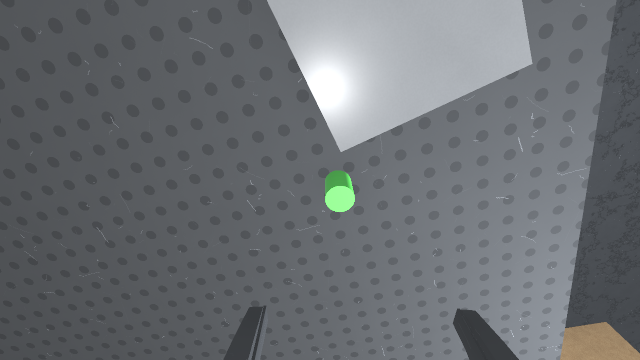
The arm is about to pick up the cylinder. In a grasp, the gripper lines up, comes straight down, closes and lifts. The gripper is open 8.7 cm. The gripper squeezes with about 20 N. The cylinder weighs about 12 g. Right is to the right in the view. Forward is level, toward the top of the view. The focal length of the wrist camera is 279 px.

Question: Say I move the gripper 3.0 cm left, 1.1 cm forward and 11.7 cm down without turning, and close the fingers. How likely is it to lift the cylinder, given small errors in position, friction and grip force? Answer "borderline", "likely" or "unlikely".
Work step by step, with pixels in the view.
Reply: Open fingertips: (254, 183) and (359, 185)
Their height above the table: 1.4 cm
Way in: clear.
The fingers overlap it by 1.7 cm from their tips.
Width at the pads: 2.2 cm
Once gripped, the pads press on it head-on.
Weight: about 12 g
Center of mass: (338, 190), 0.5 cm horizontally from the middle of where it's gripped
The pads can hold that.
Answer: likely
